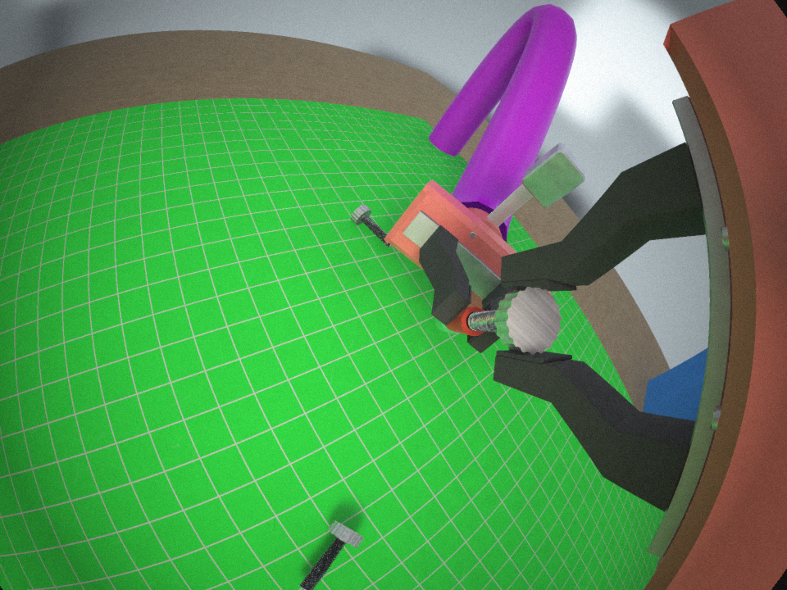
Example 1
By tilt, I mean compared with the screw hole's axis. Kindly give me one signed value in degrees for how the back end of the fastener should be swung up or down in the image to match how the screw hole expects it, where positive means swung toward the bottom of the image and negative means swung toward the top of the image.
+2°
